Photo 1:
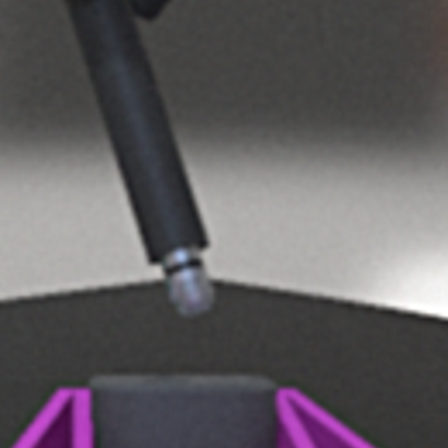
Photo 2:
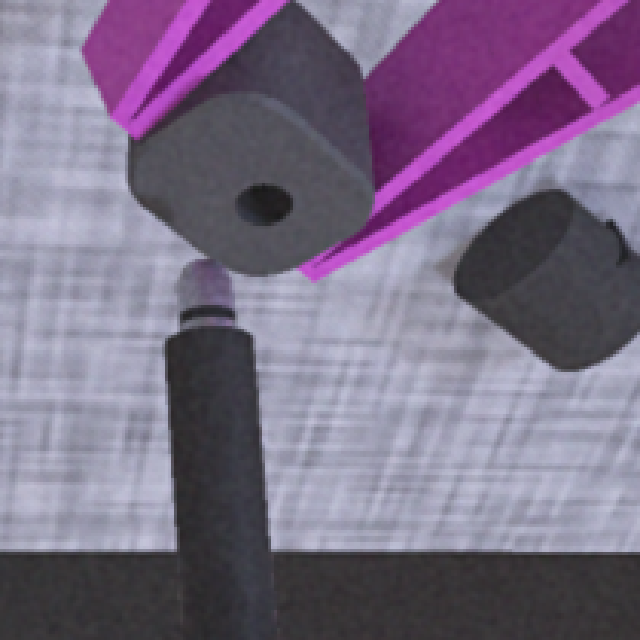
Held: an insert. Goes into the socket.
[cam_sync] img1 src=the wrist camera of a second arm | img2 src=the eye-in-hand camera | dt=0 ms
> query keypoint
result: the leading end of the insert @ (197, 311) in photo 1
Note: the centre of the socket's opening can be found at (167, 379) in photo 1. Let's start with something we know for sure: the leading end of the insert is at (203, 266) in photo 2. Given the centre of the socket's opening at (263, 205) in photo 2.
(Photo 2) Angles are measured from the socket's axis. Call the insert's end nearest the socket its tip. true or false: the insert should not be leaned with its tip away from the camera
false
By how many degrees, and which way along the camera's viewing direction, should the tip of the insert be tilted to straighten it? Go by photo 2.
18.8° away from the camera
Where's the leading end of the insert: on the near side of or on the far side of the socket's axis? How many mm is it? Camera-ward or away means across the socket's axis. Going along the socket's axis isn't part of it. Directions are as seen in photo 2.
0.4 mm to the near side
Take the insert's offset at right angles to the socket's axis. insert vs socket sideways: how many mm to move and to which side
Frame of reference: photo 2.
5.2 mm, right
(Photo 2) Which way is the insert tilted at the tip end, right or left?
Left
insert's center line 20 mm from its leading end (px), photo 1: (145, 148)
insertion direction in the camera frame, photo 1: [0.00, 1.00, 0.07]
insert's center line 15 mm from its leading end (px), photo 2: (215, 436)
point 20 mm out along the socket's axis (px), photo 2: (270, 384)
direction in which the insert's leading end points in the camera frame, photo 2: [-0.07, -0.94, 0.32]
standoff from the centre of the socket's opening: 7.5 mm
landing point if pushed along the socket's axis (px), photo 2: (202, 203)
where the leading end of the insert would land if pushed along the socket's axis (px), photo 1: (196, 377)
